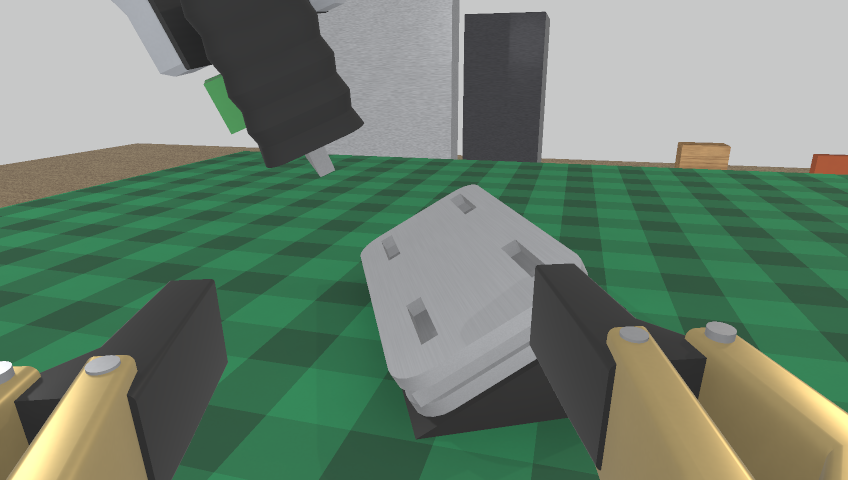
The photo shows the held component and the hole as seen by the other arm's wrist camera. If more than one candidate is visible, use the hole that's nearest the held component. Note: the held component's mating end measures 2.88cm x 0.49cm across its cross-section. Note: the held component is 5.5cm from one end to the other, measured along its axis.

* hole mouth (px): (421, 319)
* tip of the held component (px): (319, 164)
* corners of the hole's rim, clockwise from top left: (406, 305), (420, 296), (438, 334), (421, 344)
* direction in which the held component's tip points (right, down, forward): [0.34, 0.82, 0.46]
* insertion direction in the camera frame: [0.48, 0.80, 0.37]
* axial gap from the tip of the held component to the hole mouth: 62 mm
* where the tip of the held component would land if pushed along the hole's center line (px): (415, 310)
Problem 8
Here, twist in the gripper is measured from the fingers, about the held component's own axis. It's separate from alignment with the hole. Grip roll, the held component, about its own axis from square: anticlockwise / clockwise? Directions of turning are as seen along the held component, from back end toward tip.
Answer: anticlockwise
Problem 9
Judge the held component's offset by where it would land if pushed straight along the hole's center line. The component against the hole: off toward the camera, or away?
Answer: away
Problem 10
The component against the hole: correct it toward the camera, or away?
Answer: toward the camera
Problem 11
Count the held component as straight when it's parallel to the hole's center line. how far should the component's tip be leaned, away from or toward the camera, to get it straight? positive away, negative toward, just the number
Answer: -7.0°
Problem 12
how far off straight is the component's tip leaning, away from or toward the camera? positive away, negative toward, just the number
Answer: +7.0°
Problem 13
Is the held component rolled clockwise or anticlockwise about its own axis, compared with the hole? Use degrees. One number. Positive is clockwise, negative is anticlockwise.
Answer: -6.7
